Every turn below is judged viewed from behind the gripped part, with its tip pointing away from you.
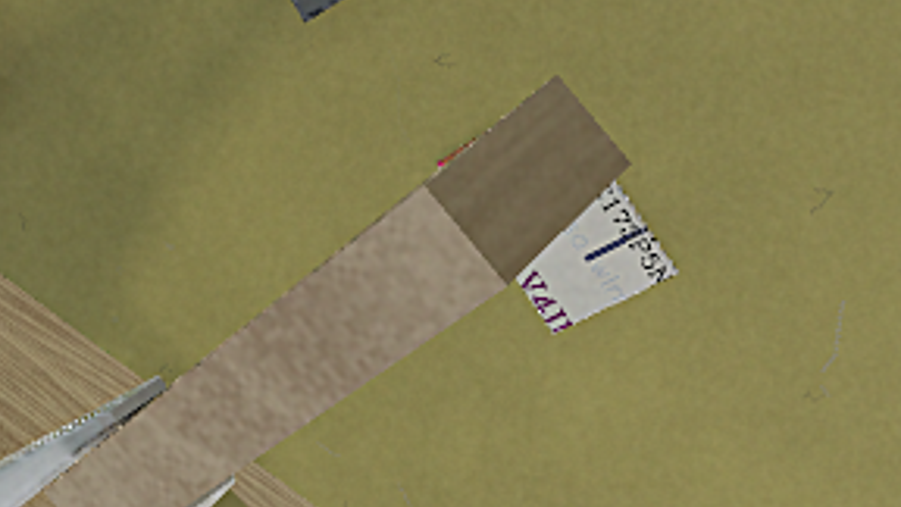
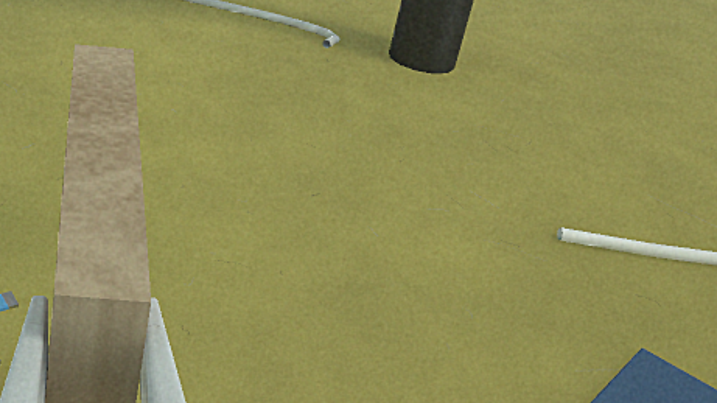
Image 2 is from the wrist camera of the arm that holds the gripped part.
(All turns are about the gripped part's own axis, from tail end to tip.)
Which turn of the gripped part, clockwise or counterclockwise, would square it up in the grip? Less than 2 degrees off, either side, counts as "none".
counterclockwise

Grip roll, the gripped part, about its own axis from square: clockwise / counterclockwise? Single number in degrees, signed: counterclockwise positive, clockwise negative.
-4
